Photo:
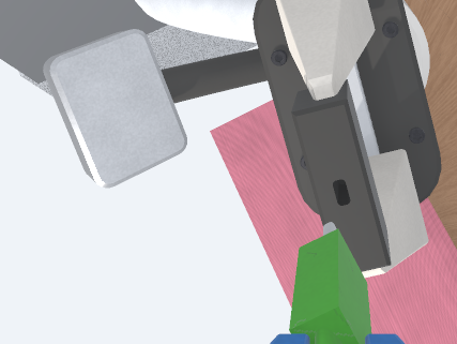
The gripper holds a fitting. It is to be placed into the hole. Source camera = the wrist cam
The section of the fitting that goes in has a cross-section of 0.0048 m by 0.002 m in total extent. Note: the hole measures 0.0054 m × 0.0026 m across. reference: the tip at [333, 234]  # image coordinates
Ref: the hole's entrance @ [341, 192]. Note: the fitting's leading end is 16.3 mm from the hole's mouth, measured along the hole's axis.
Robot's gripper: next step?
Twist the fitting 12.5 degrees clockwise, as seen from its rear end. Shift the fitting 1.1 mm right. Then push it straight in.
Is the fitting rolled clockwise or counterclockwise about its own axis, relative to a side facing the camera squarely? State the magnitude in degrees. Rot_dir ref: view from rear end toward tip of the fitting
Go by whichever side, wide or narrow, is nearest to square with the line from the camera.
27.6 degrees counterclockwise
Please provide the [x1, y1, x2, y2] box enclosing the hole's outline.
[332, 179, 350, 205]
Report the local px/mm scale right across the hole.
5.0
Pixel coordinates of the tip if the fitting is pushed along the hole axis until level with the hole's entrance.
[335, 193]
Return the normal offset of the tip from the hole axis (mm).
1.2
